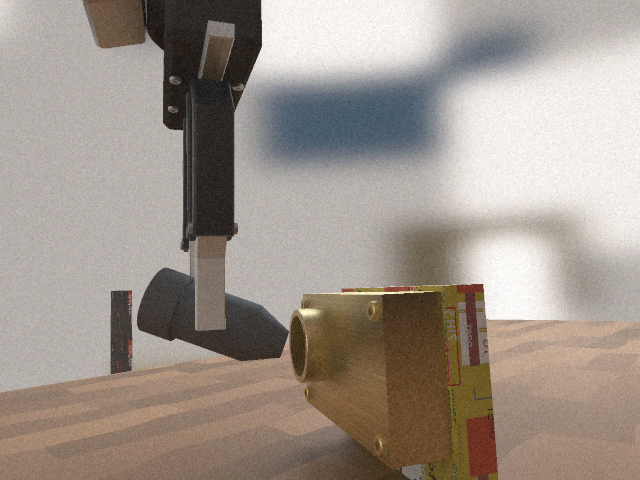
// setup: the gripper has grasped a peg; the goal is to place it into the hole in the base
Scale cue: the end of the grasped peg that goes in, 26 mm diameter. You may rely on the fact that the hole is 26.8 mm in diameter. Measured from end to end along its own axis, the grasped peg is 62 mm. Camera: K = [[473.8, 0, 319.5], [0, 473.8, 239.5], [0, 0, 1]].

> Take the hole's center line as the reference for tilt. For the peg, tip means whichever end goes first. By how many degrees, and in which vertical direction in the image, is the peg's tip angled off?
23° down
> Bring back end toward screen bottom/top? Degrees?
Toward screen bottom, 23°
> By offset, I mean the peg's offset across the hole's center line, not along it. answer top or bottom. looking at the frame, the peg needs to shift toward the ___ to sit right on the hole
bottom
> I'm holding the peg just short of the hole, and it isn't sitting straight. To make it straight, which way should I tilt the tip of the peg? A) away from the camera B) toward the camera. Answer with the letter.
A
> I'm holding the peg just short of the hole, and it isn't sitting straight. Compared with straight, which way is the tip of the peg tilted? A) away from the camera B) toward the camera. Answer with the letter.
B
